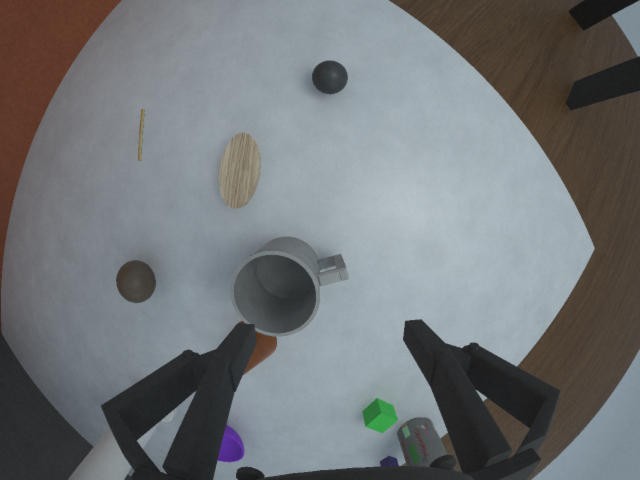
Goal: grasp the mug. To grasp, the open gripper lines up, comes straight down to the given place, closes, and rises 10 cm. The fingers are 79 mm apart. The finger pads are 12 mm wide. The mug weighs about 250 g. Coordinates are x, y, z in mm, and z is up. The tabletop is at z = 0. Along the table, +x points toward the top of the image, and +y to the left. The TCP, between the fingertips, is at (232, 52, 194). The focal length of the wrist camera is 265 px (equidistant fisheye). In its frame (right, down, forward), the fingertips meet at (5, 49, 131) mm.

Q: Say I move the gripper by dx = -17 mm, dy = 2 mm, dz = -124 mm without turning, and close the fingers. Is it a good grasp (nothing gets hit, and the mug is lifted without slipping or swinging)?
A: Yes.

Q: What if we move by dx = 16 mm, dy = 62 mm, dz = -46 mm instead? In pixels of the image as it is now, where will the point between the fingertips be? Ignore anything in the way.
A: (238, 280)

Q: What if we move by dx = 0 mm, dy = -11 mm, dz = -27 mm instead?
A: (347, 314)
